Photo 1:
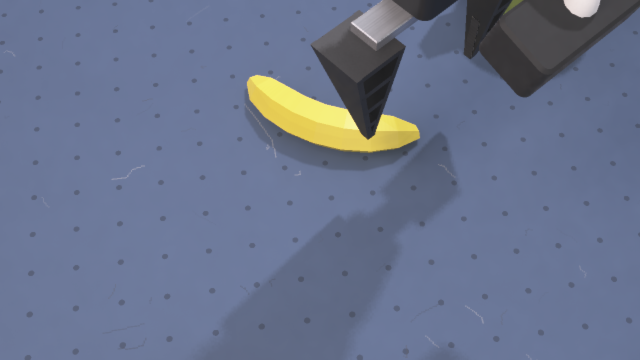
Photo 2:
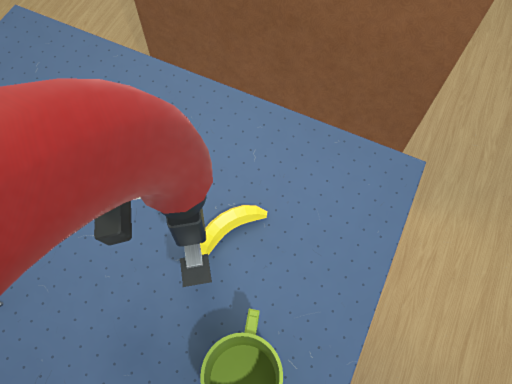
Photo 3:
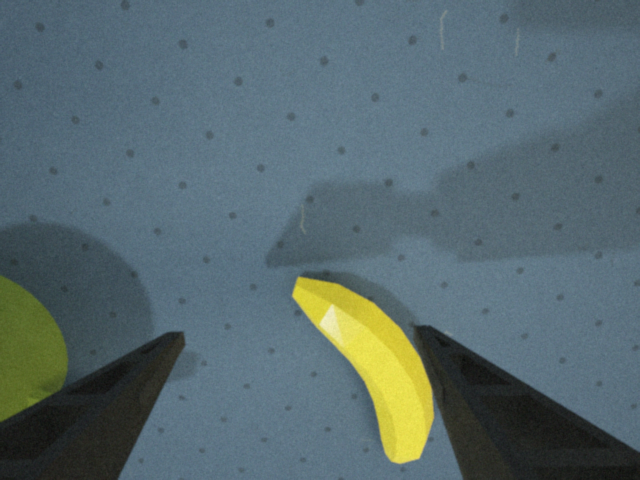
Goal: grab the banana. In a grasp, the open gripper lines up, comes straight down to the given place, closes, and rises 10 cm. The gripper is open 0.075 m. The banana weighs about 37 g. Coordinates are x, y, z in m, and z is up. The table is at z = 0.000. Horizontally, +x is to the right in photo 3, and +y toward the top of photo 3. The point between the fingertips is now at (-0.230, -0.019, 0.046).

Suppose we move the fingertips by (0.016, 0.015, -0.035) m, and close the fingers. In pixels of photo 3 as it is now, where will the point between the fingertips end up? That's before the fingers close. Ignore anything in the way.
(342, 257)

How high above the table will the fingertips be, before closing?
0.011 m

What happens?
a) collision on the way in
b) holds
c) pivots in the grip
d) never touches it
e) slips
d

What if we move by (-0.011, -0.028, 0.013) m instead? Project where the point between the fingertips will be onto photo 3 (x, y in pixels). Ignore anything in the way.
(263, 434)

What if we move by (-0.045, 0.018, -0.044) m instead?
(199, 243)
